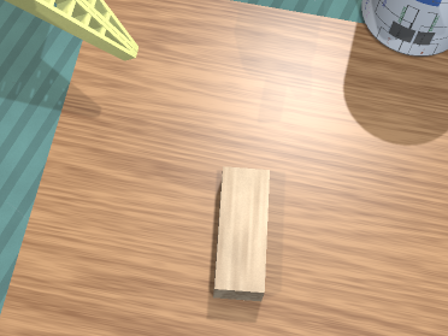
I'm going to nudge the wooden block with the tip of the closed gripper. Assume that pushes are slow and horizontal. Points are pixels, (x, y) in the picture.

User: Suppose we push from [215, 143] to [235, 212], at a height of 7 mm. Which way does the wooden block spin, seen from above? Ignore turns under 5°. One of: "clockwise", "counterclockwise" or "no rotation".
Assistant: no rotation
